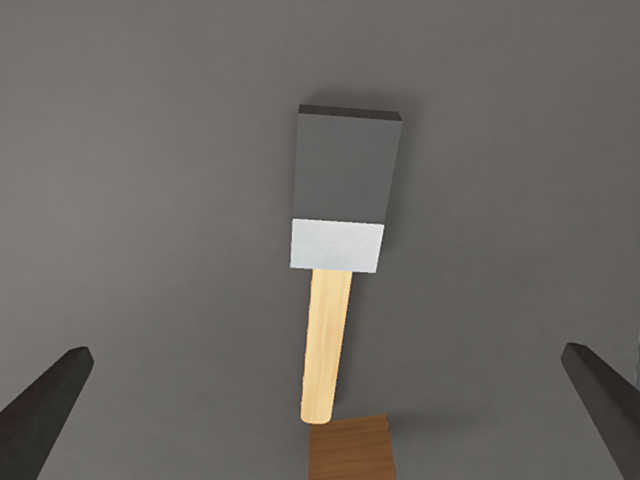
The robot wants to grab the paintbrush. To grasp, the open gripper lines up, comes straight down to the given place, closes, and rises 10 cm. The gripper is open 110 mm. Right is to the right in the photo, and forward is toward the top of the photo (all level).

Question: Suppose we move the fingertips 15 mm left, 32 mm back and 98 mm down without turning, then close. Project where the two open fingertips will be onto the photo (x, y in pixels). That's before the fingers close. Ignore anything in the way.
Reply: [174, 239] and [410, 237]

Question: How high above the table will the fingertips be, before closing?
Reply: 4 mm

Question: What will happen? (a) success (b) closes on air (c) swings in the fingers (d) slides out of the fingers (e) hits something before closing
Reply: a
